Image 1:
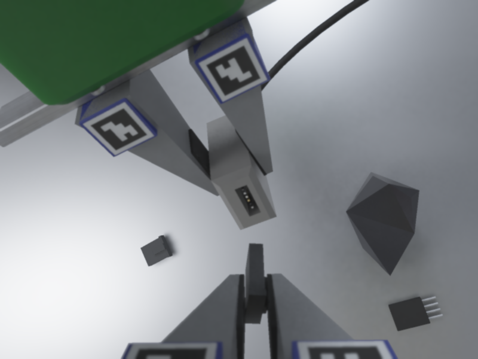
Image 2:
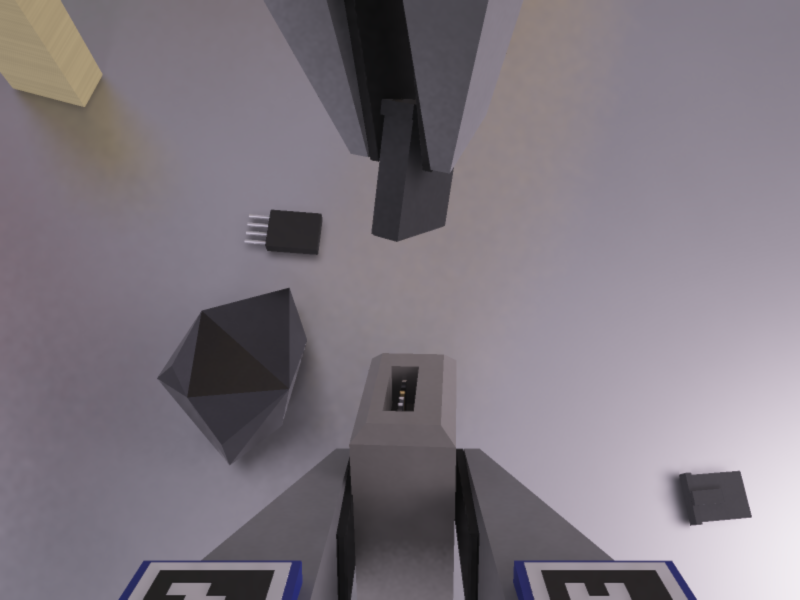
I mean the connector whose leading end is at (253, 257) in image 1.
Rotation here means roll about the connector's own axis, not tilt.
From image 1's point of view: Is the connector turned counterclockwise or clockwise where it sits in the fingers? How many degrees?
Clockwise, 6 deg
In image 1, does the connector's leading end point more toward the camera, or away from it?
Away
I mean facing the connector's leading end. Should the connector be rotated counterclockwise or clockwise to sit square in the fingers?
Clockwise
